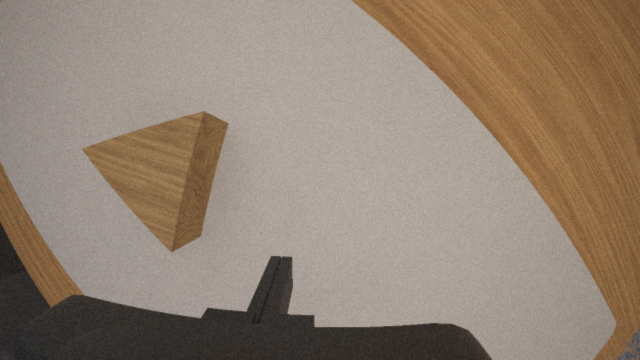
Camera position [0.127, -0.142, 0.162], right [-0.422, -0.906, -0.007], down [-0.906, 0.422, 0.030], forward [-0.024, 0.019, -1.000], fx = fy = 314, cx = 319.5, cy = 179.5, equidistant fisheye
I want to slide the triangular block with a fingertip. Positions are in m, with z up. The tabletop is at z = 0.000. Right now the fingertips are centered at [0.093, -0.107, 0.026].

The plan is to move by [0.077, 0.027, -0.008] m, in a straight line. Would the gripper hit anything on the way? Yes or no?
Yes
